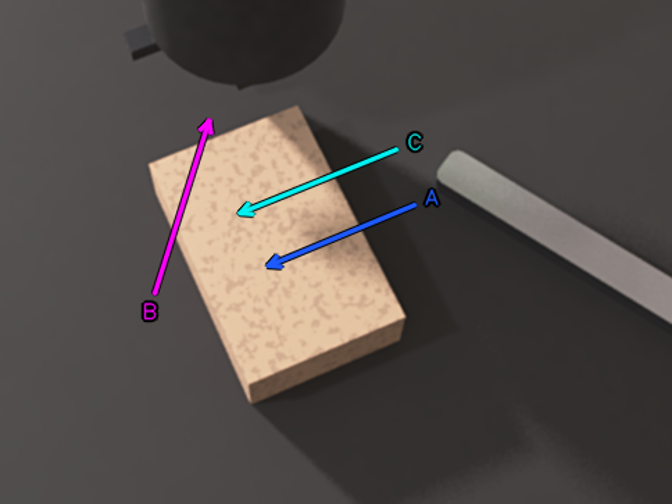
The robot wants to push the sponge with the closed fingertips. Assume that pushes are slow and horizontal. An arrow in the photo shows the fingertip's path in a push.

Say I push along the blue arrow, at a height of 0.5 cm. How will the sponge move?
It slides along with almost no turn.
